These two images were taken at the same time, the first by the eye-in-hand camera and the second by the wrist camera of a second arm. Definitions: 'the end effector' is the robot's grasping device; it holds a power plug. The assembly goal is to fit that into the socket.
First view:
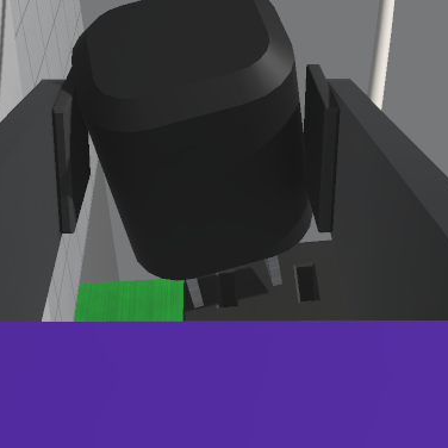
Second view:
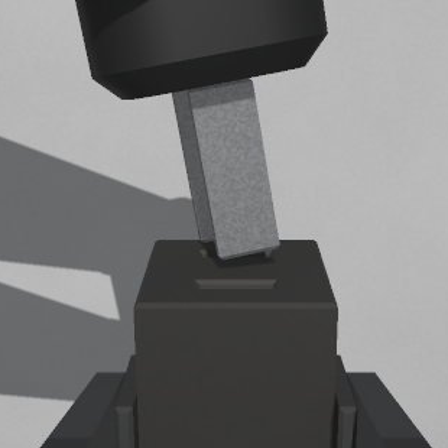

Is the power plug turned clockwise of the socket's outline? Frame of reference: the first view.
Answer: No.
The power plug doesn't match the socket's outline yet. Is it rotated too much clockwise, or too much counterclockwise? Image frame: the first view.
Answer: It's rotated too much counterclockwise.
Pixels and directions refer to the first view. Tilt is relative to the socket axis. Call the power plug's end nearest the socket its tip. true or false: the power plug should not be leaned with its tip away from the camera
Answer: true
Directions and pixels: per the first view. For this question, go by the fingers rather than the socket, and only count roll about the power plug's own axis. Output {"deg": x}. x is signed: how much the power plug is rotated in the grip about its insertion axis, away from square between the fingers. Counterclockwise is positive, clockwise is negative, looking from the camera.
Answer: {"deg": 12}
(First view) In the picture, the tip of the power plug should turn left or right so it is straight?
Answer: left
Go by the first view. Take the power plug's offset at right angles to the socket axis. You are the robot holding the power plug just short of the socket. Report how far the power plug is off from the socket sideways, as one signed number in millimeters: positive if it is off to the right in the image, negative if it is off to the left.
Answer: -5.0 mm
